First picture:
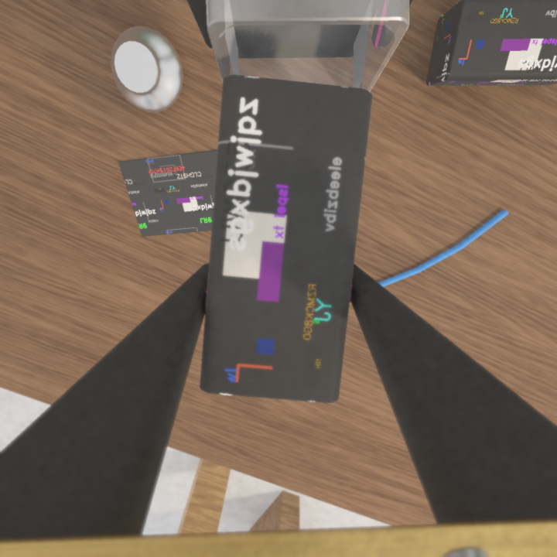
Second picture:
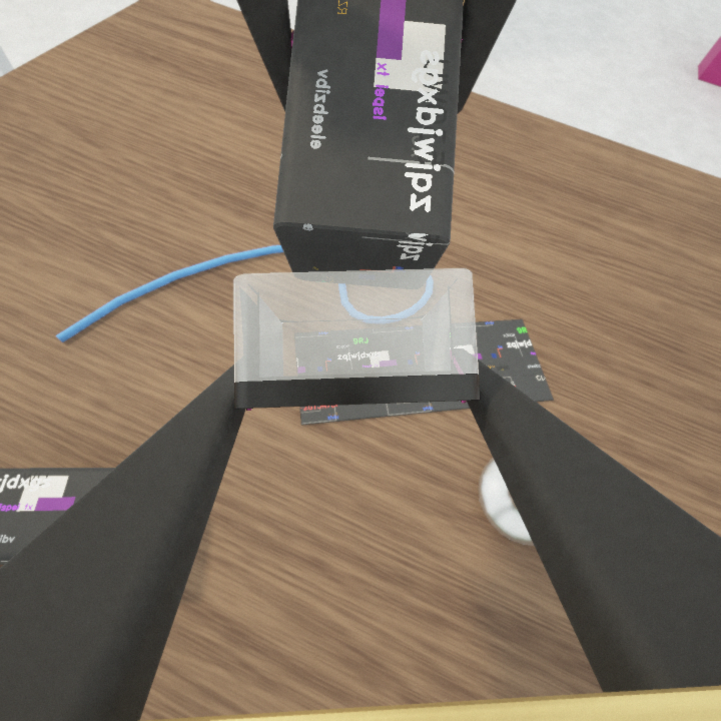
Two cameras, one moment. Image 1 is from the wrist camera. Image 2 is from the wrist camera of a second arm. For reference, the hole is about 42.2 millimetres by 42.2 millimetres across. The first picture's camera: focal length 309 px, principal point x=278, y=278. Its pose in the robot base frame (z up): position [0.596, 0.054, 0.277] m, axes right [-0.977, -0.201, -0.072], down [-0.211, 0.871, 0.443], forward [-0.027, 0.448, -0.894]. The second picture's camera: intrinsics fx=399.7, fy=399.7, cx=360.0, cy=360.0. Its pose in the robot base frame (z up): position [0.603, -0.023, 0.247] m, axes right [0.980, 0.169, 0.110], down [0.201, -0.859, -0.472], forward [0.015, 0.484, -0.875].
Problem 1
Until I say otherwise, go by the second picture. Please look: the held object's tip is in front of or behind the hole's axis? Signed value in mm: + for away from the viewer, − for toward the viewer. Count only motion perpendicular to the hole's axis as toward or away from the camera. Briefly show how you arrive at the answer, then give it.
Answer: The second picture: tip at x=359, y=263, hole at x=352, y=301
The first picture: tip at x=293, y=115, hole at x=300, y=79
Let g be the gap along the axis, d the offset away from the second picture's camera, and s the offset to the right in the second picture
s ≈ 2.2 mm
In the second picture it looks 9.9 mm out along the axis: 0.97 g - 0.25 d = 9.9
In the first picture it looks 9.6 mm out along the axis: 0.88 g + 0.47 d - 0.06 s = 9.6
Solving: g = 10.5 mm, d = 1.1 mm
Final answer: 1.1
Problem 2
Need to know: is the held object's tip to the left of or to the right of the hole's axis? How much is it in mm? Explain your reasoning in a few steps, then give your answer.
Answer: Tip at x=359, y=263, hole at x=352, y=301
Gap along the axis ≈ 10.5 mm
Pushed straight in, it lands at x=361, y=302
Its miss has a component of 8.3 px to the right
Scale that way ≈ 3.8 px/mm
Offset = 8.3 / 3.8 = 2.2 mm
Final answer: right, 2.2 mm
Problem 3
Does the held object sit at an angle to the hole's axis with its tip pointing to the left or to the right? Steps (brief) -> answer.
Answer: Tip at x=359, y=263
50 mm back along its center line: x=373, y=92
If it were straight, that would be at x=353, y=90
The difference has a component of 20.2 px to the right
At about 3.56 px/mm, that's 20.2 / 3.56 = 5.7 mm
Its back end leans asin(5.7 / 50) = 7° that way, so its tip points to the left
Final answer: left
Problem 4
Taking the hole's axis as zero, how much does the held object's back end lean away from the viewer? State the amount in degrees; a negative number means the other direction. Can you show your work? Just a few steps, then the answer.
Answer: Tip at x=359, y=263
50 mm back along its center line: x=373, y=92
If it were straight, that would be at x=353, y=90
The difference has a component of 0.9 px away from the viewer
At about 2.76 px/mm, that's 0.9 / 2.76 = 0.3 mm
Its back end leans asin(0.3 / 50) = 0° that way
Final answer: 0
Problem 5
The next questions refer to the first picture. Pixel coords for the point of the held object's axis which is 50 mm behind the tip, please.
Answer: x=279, y=270
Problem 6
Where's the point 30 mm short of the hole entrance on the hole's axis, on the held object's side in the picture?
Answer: x=301, y=176
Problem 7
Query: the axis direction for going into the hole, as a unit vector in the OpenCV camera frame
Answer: [-0.02, -1.00, -0.07]
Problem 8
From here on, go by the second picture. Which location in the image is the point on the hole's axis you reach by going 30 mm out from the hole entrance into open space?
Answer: x=349, y=192
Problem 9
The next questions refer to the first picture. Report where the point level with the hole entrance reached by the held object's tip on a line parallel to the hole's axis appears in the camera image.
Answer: x=293, y=81
